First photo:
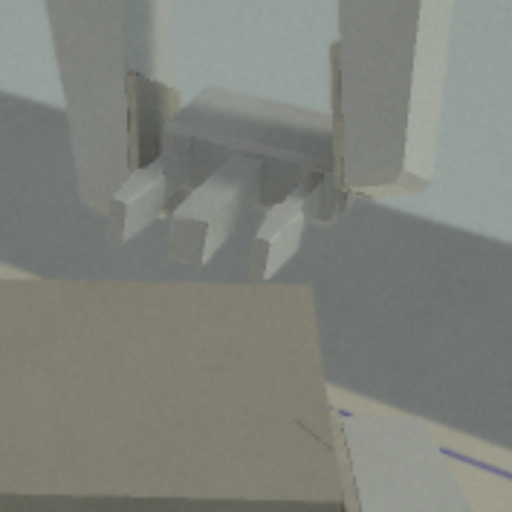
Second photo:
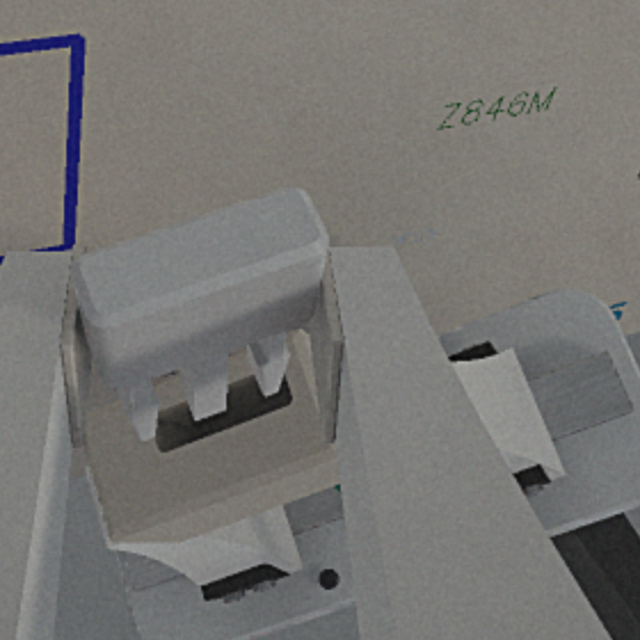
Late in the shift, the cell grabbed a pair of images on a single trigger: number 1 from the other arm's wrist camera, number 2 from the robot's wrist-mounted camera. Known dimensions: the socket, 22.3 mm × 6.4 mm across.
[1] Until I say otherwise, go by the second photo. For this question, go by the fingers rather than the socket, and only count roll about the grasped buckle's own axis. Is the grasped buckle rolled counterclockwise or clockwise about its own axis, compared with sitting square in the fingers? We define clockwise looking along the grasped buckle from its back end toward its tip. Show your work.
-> Across its tip, its midline runs from (133, 423) to (271, 373)
Square in the fingers, that would run from (129, 399) to (277, 396)
So it's rolled about 20° counterclockwise
So: counterclockwise
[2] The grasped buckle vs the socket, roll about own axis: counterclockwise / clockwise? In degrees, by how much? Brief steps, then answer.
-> Across its tip, its midline runs from (133, 423) to (271, 373)
Matched to the socket, that would run from (131, 418) to (273, 378)
So it's rolled about 5° counterclockwise
So: counterclockwise, 5°
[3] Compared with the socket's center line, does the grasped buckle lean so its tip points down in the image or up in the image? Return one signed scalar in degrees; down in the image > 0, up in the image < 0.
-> 19
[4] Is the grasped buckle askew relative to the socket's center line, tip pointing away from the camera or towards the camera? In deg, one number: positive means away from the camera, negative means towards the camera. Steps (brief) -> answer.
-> Tip at (203, 398)
30 mm back along its center line: (201, 299)
If it were straight, that would be at (116, 363)
The difference has a component of 48.0 px towards the camera
At about 8.67 px/mm, that's 48.0 / 8.67 = 5.5 mm
Its back end leans asin(5.5 / 30) = 11° that way, so its tip points away from the camera
So: 11
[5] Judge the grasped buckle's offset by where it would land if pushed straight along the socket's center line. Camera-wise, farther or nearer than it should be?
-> Nearer
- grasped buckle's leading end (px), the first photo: (185, 241)
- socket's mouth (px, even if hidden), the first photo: (145, 381)
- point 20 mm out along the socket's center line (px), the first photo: (147, 276)
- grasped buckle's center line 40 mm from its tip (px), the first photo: (285, 135)
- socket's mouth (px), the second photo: (219, 409)
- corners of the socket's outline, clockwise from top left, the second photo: (147, 415), (280, 363), (294, 403), (159, 455)
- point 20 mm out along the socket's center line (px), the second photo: (176, 393)
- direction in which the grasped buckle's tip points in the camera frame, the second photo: [-0.01, 0.45, 0.89]
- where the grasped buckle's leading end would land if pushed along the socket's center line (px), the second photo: (250, 416)
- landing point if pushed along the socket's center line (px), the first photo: (187, 360)
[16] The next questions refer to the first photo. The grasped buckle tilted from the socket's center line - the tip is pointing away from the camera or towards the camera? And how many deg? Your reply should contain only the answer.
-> towards, 8°
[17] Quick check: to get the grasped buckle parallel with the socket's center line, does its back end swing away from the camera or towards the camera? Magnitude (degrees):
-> towards, 8°
